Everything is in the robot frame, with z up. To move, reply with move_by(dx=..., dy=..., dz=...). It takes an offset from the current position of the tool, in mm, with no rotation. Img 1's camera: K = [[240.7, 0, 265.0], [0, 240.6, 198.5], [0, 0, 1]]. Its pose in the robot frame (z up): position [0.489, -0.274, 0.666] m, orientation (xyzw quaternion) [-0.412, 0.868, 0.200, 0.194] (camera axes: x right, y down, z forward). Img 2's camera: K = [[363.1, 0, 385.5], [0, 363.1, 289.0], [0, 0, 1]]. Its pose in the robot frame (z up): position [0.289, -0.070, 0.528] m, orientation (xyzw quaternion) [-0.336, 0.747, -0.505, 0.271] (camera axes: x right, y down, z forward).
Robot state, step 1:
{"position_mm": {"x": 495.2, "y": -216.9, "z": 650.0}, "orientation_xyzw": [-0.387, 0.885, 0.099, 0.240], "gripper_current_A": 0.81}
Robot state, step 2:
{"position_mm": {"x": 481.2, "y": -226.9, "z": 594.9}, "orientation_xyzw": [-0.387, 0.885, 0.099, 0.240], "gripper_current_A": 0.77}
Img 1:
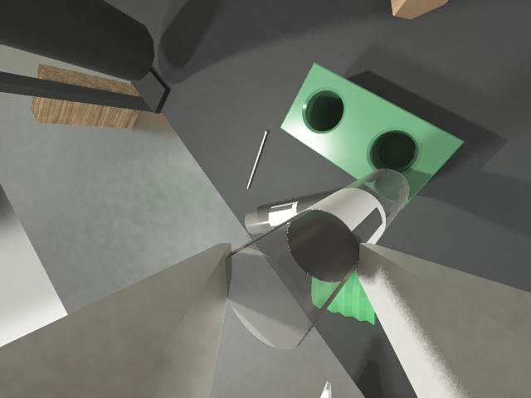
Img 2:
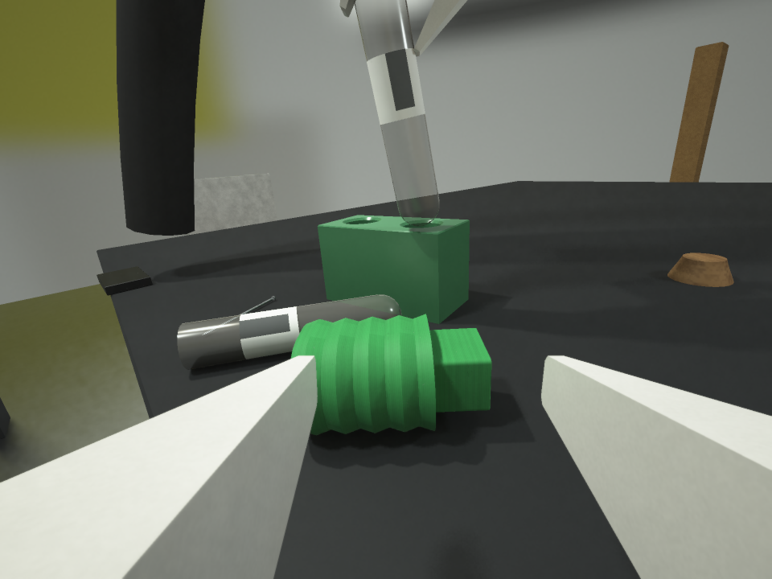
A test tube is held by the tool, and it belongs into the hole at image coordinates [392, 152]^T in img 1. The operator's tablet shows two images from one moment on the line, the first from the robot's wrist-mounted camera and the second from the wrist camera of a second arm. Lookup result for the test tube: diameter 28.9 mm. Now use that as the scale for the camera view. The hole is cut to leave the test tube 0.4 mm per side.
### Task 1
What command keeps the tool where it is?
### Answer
move_by(dx=0.0, dy=0.0, dz=0.0)
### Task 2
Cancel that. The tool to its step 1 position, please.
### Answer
move_by(dx=14.0, dy=10.0, dz=55.1)
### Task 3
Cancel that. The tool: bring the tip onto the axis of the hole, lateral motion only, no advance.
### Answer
move_by(dx=16.8, dy=-15.4, dz=0.0)
